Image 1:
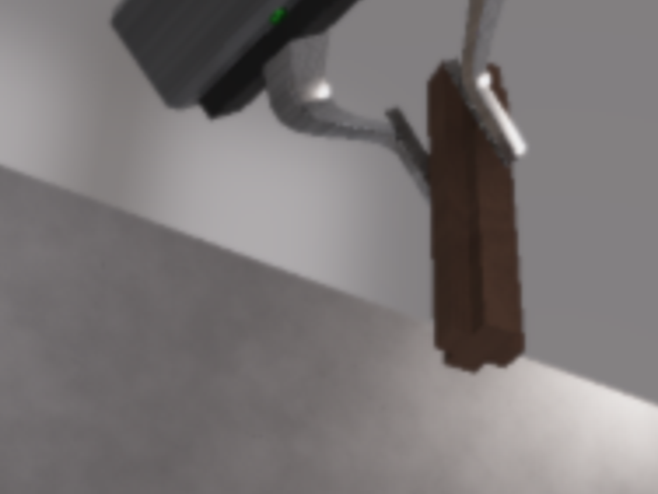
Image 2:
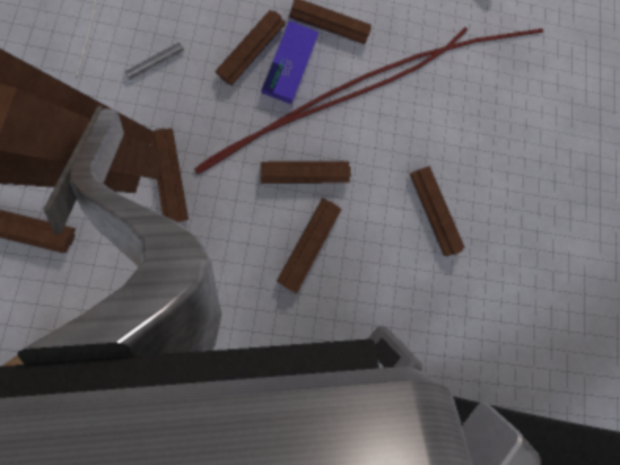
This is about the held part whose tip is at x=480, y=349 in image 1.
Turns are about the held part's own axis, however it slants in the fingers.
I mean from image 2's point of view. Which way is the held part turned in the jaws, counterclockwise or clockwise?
Clockwise
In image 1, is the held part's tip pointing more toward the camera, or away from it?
Toward
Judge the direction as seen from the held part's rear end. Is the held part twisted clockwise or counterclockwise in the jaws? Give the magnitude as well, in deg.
Clockwise, 15.1 degrees
